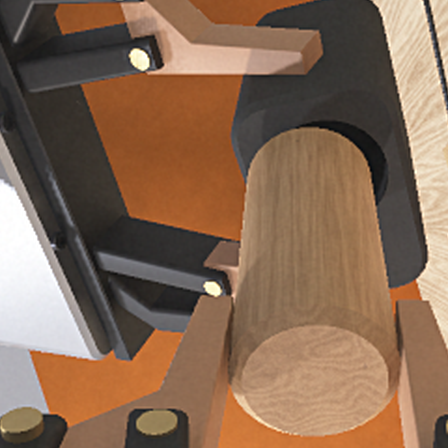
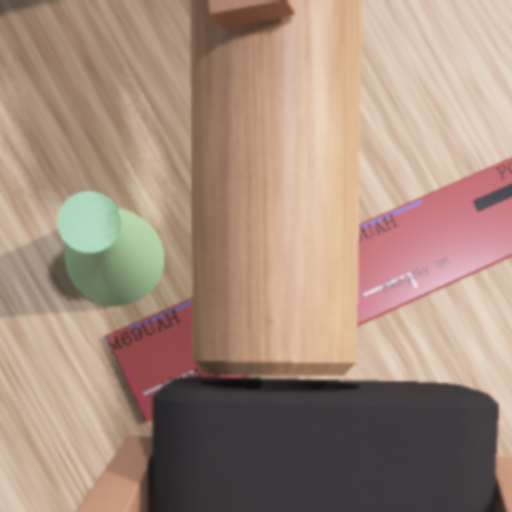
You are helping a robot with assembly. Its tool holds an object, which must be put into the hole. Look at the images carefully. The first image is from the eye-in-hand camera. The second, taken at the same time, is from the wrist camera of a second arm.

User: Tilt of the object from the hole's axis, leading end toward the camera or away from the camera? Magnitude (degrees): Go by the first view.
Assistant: Away, 1°

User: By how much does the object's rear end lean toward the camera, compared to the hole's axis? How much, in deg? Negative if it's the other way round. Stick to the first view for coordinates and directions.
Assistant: 1
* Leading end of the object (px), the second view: (275, 374)

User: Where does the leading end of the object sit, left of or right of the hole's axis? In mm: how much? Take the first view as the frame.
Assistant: Left, 3.6 mm

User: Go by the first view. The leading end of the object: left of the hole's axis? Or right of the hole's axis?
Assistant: Left
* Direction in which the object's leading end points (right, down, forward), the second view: [-0.01, 1.00, 0.10]
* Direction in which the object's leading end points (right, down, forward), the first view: [-0.04, -0.55, 0.83]

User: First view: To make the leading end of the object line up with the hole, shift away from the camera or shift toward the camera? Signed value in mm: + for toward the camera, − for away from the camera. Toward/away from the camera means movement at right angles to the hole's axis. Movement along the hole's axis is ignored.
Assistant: 0.0
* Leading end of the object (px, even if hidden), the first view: (309, 179)
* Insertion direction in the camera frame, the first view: [-0.01, -0.57, 0.82]
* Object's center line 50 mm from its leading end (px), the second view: (276, 28)
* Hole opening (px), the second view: (281, 384)
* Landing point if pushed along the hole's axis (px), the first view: (309, 175)
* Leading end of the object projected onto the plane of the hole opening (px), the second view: (274, 385)
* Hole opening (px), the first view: (327, 176)

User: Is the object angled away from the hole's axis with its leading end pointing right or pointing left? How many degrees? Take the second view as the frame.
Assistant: Right, 1°

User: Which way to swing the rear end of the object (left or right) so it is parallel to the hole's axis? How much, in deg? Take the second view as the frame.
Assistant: Right, 1°

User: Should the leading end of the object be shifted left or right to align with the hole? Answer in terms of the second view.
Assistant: Right

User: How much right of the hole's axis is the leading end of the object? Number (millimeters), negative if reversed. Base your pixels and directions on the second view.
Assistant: -1.0
